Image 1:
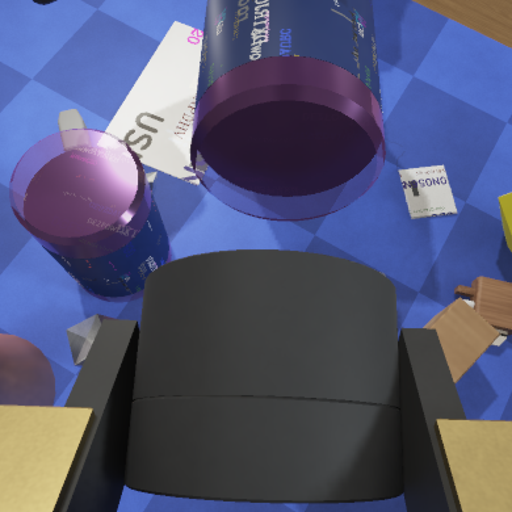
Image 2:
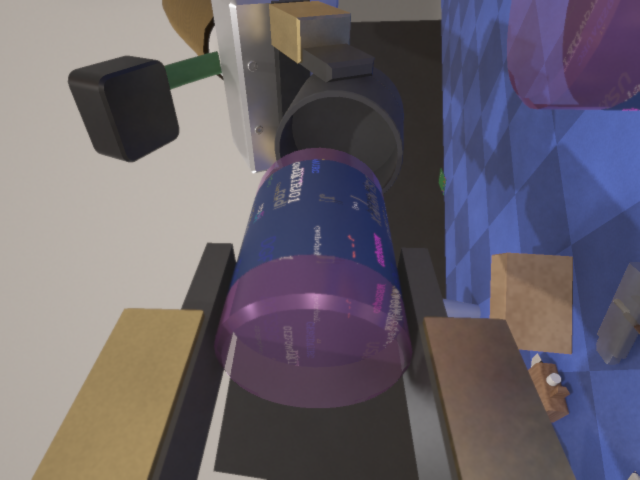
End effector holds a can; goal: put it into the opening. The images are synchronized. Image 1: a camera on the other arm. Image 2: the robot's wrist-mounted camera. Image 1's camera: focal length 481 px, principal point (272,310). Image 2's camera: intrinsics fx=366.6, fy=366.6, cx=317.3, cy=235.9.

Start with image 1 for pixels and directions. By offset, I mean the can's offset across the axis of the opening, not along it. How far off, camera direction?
2.0 mm too close to the camera.
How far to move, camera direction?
2.0 mm away from the camera.
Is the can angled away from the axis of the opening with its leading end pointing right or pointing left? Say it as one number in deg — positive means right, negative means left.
0
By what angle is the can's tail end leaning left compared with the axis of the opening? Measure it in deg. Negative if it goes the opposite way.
0
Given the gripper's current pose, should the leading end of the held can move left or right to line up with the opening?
left
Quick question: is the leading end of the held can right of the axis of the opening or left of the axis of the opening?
right
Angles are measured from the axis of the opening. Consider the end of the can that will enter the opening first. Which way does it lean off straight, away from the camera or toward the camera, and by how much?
Toward the camera, 9°
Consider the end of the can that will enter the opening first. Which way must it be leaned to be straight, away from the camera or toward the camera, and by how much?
Away from the camera, 9°
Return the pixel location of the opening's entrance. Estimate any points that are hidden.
(270,295)
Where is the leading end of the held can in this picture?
(287,171)
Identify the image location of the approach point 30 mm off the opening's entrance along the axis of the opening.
(274,172)
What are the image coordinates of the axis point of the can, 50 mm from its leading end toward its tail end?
(288,23)
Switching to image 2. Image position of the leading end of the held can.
(319,202)
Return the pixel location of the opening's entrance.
(337,156)
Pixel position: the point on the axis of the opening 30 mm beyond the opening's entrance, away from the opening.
(325,197)
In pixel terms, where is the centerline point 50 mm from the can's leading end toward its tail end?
(314,317)
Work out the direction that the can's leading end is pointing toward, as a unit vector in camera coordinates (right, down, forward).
[0.03, -0.65, 0.76]
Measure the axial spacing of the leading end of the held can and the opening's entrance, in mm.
29.2 mm
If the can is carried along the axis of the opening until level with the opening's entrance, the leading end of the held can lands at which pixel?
(331,162)
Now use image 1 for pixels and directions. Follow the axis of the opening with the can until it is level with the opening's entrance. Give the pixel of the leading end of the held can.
(283,292)
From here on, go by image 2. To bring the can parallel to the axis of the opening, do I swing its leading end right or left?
right
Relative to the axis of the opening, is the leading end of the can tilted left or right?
left
